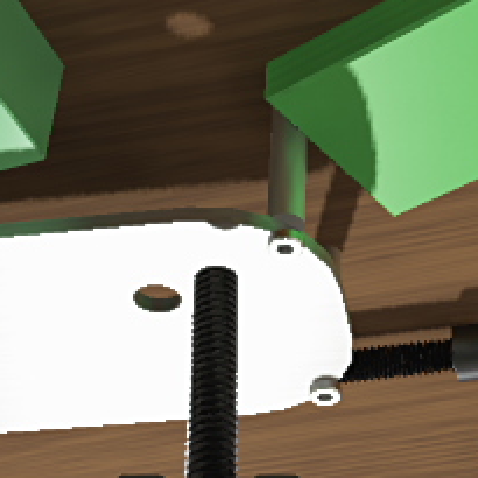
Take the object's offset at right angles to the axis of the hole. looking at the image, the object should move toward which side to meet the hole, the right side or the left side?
the left side
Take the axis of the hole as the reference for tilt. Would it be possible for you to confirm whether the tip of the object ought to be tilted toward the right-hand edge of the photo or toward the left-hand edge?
It ought to be tilted toward the right-hand edge.
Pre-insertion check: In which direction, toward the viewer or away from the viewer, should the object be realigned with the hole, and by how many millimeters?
Away from the viewer, 13 mm
